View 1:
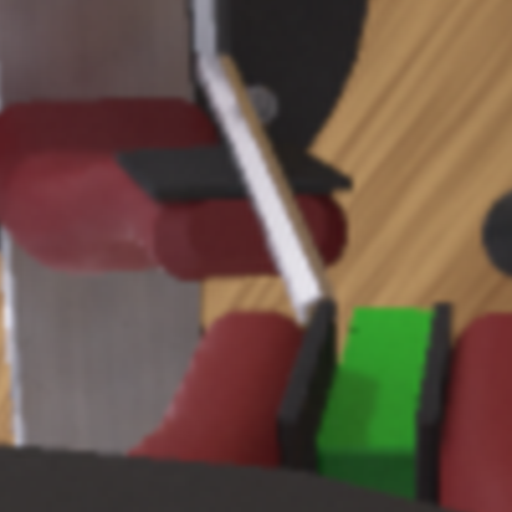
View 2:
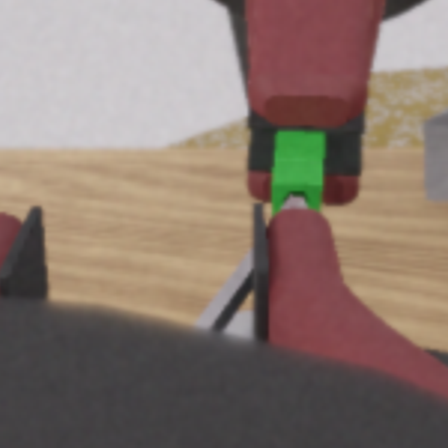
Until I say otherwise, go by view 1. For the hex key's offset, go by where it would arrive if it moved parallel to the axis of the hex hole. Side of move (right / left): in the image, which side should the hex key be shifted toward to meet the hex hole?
Right
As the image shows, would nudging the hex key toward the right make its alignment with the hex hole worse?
No
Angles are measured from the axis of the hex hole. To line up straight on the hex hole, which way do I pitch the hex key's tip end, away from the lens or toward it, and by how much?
Toward the lens, 8°
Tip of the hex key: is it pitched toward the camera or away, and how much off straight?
Away, 8°
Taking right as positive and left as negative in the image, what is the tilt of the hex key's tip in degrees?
21°
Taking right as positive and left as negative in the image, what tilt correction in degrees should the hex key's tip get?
-21°
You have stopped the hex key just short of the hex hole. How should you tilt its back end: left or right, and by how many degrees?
Right, 21°
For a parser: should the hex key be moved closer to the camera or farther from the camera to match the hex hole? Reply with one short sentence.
It should be moved closer to the camera.
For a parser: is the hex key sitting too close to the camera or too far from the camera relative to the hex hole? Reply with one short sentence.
It is too far from the camera.
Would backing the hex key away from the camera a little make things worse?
Yes
